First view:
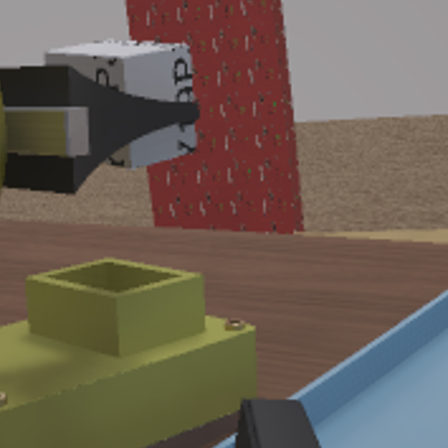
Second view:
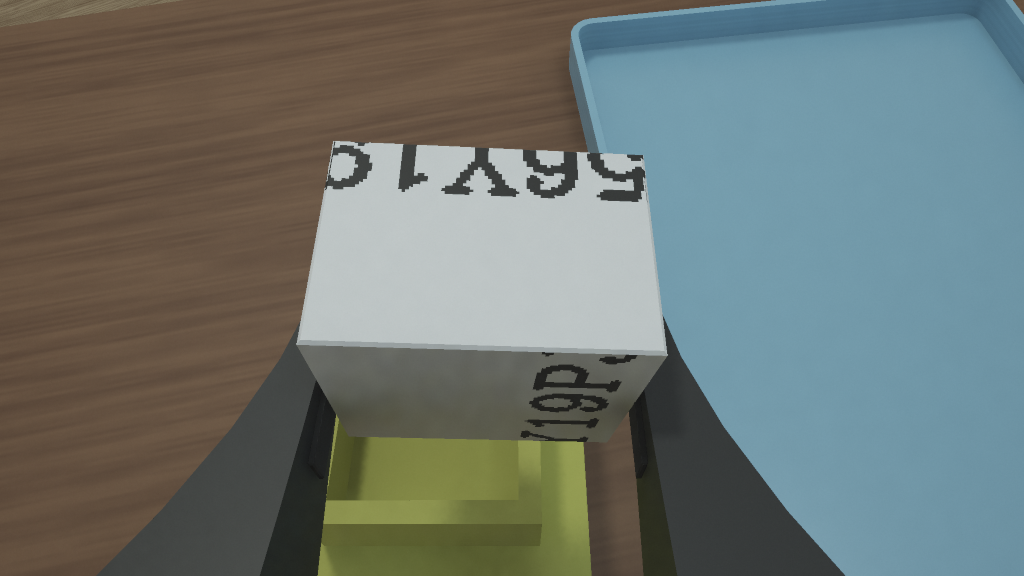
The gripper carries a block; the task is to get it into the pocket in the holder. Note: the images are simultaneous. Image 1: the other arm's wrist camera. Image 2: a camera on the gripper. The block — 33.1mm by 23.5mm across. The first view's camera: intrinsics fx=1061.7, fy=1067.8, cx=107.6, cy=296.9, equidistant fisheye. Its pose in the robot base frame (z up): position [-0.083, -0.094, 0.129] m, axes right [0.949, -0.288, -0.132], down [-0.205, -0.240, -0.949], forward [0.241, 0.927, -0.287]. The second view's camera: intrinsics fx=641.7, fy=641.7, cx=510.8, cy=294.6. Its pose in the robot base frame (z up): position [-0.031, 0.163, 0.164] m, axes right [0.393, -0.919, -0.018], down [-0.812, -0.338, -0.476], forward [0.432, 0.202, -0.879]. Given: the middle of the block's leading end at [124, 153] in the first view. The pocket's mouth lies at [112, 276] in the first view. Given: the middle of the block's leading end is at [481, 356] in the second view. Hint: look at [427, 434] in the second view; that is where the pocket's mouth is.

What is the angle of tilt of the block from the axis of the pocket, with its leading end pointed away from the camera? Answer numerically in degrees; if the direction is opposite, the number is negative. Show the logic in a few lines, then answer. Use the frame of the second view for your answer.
If it were straight, the block would be seen about 28° from end-on
It's seen about 23° from end-on
Its back end leans 28 - 23 = 5° nearer to the camera, so its leading end points further from the camera
Answer: 5
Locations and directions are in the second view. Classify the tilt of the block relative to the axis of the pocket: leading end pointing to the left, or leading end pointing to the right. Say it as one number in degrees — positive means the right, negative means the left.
-3
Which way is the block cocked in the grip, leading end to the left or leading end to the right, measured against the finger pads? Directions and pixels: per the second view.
Left
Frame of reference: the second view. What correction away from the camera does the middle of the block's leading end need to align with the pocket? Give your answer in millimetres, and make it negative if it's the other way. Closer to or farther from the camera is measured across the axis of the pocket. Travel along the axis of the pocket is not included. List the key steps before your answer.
The second view: leading end at [481, 356], pocket at [427, 434]
The first view: leading end at [124, 153], pocket at [112, 276]
Let g be the gap along the axis, d the offset away from the second view's camera, and s the offset to the right in the second view
s ≈ 11.2 mm
In the second view it looks 7.3 mm out along the axis: 0.39 g + 0.92 d - 0.11 s = 7.3
In the first view it looks 33.2 mm out along the axis: 0.98 g + 0.18 d - 0.13 s = 33.2
Solving: g = 36.5 mm, d = -6.2 mm
Answer: 6.2
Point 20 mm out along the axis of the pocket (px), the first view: [107, 208]
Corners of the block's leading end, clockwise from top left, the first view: [53, 155], [117, 138], [196, 152], [131, 170]
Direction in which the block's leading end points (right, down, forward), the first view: [0.08, 0.93, 0.35]
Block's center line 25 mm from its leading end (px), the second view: [486, 260]
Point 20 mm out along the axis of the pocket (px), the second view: [411, 388]
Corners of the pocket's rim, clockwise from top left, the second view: [346, 375], [518, 374], [518, 500], [325, 500]
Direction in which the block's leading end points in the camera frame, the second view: [-0.06, 0.48, 0.88]
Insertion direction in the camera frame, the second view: [0.02, 0.55, 0.83]
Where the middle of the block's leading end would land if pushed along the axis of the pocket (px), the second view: [492, 449]
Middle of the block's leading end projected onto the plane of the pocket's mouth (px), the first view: [132, 283]
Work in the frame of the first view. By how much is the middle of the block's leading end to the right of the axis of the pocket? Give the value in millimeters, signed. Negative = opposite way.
5.6
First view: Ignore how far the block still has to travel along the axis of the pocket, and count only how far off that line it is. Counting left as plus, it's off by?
-5.6 mm
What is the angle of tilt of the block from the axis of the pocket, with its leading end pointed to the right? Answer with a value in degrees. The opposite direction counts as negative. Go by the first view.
1
